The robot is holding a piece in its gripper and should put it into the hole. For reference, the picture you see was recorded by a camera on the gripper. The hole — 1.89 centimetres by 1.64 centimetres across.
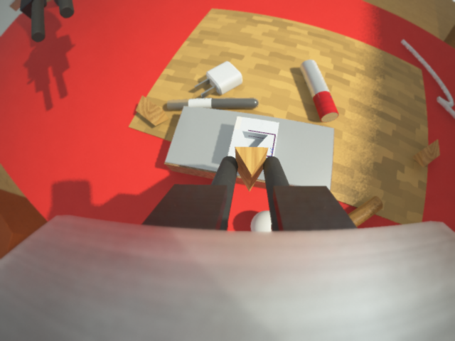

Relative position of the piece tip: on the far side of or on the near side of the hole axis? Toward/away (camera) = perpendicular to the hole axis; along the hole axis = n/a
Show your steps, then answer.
Lower end at (249, 176), hole at (253, 139)
Gap along the axis ≈ 2.9 mm
Pushed straight in, it lands at (249, 178)
Its miss has a component of 38.2 px to the near side
Scale that way ≈ 1.39 px/mm
Offset = 38.2 / 1.39 = 27.5 mm
Answer: near side
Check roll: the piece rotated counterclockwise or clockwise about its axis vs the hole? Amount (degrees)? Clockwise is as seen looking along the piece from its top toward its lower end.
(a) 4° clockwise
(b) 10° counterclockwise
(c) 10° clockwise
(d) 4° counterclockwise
b
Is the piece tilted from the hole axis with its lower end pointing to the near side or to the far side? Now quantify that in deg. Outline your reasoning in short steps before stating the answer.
If it were straight, the piece would be seen about 16° from end-on
It's seen about 18° from end-on
Its top leans 18 - 16 = 2° to the far side, so its lower end points to the near side
Answer: 2° to the near side
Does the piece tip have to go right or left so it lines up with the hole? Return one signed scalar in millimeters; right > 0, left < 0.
4.3
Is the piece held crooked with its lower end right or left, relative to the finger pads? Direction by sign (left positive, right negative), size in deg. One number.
2
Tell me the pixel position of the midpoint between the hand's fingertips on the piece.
(250, 165)
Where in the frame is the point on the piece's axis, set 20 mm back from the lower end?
(250, 165)
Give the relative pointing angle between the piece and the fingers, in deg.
38
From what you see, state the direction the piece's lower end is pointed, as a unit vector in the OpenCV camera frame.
[0.06, 0.34, 0.94]
